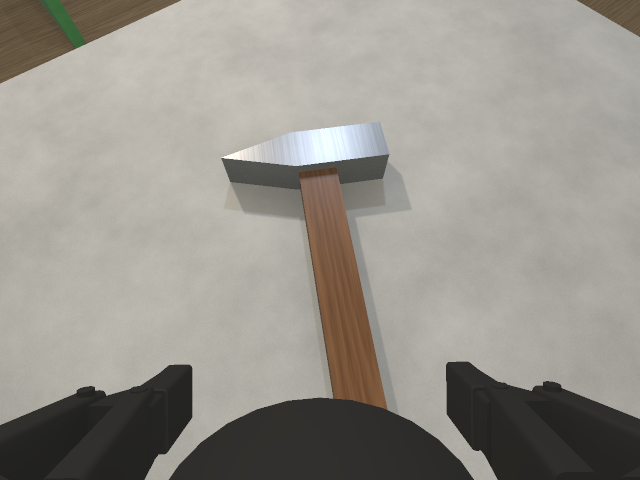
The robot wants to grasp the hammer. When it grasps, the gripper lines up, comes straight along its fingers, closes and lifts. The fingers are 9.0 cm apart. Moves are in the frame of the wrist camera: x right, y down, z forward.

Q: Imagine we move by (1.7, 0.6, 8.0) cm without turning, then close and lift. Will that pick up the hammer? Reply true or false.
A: false

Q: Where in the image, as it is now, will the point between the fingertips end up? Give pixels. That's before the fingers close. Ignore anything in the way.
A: (350, 343)

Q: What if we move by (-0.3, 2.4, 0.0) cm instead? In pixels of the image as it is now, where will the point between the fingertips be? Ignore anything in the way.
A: (310, 458)

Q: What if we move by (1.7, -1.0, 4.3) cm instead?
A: (354, 332)

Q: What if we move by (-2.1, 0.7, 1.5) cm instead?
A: (265, 392)

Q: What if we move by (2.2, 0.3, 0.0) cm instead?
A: (381, 397)
